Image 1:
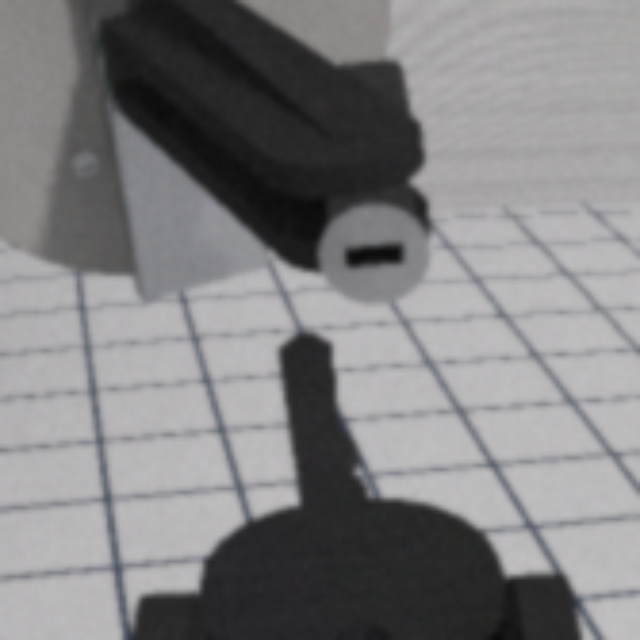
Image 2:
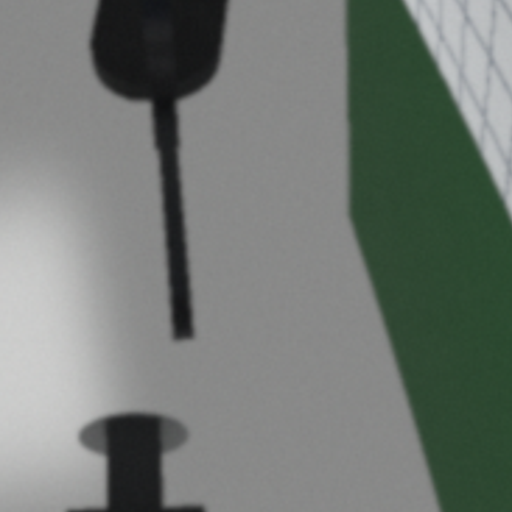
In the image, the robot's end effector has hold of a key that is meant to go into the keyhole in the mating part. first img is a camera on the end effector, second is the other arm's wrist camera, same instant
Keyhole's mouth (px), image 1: (374, 255)
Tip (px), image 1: (305, 342)
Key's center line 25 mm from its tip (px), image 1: (328, 463)
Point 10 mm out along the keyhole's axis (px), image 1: (378, 296)
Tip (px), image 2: (183, 335)
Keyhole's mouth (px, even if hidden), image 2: (133, 436)
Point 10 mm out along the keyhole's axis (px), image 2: (131, 357)
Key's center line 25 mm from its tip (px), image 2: (169, 166)
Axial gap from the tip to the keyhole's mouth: 8.1 mm
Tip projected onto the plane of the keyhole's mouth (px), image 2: (186, 402)
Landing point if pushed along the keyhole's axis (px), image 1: (305, 308)

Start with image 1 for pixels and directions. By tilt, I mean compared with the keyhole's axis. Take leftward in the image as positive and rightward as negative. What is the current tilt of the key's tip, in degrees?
5°

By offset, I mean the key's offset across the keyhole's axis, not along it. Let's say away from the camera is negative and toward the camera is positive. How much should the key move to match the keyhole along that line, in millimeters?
+6.2 mm

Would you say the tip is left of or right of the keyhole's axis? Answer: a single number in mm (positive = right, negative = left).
-7.9
